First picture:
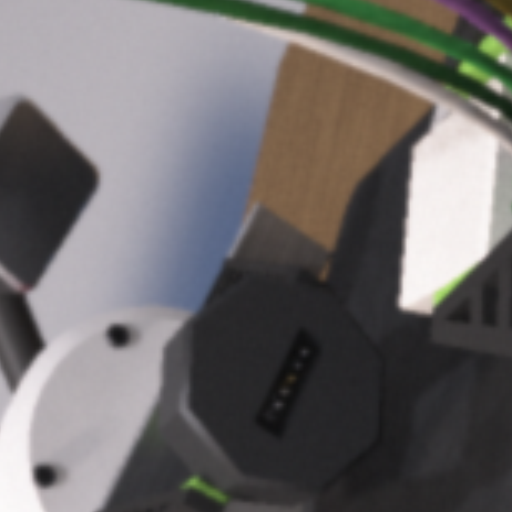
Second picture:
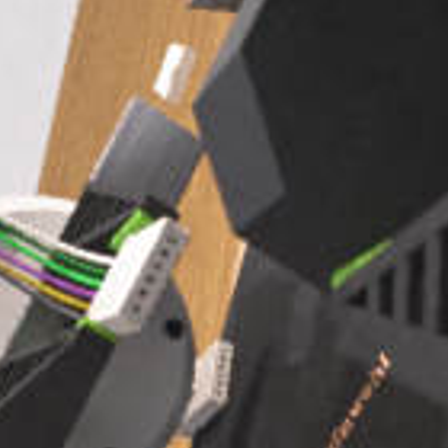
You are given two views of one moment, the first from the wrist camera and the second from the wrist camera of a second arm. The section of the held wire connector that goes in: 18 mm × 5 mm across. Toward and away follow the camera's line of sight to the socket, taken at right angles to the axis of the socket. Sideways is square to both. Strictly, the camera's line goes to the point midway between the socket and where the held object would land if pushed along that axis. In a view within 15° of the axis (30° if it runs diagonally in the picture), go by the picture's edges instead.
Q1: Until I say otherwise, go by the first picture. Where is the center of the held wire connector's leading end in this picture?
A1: (427, 231)
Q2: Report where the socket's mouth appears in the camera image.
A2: (291, 382)
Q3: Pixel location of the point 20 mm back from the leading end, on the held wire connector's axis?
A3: (503, 179)
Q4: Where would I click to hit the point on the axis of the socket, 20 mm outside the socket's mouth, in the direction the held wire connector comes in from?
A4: (335, 349)
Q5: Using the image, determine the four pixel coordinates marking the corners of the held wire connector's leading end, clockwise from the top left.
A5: (413, 144), (454, 154), (440, 316), (399, 308)
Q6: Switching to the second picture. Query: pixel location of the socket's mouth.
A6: (343, 149)
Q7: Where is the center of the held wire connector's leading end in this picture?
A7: (154, 273)
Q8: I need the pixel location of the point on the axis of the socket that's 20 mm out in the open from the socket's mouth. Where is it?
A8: (277, 201)
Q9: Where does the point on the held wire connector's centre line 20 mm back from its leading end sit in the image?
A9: (123, 288)
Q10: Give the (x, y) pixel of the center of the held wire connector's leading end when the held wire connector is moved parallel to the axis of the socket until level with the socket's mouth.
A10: (305, 141)
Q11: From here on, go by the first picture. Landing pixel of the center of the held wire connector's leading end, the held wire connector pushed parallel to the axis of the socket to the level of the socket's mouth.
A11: (265, 366)
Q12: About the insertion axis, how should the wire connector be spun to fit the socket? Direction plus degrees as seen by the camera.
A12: CW 23°
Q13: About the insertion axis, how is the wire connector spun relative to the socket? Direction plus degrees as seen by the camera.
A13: CCW 23°
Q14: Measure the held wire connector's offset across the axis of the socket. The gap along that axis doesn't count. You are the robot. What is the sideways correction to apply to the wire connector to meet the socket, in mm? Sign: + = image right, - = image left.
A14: +4 mm
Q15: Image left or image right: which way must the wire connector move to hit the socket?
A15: Image right
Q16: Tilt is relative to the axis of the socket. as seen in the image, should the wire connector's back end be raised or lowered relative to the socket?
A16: it should be raised.
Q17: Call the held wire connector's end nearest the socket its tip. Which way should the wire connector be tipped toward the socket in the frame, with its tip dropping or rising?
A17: dropping
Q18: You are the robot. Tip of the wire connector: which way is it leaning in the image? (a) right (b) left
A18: a
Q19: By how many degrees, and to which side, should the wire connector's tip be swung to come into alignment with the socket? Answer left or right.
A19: 3 degrees, left
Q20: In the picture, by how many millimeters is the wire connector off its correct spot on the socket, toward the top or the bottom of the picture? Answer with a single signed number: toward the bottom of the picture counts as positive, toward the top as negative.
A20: -2 mm
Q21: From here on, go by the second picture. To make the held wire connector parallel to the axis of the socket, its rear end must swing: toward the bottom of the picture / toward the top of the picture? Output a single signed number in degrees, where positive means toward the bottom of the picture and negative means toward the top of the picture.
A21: 5
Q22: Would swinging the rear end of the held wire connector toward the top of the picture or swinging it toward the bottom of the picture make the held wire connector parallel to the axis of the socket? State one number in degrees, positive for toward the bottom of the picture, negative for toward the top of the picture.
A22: 5
